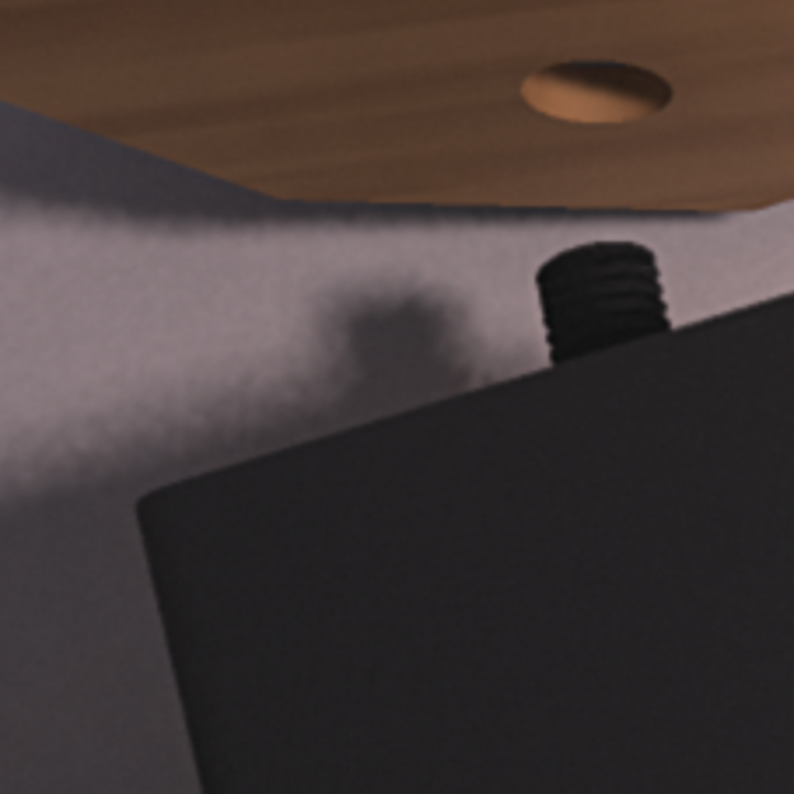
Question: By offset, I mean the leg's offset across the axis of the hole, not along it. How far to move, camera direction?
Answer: 1.9 mm toward the camera.
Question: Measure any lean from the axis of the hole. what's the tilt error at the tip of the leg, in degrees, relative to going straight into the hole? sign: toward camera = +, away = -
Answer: -4°
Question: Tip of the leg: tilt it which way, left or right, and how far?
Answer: 10° to the right
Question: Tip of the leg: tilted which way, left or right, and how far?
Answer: 10° to the left
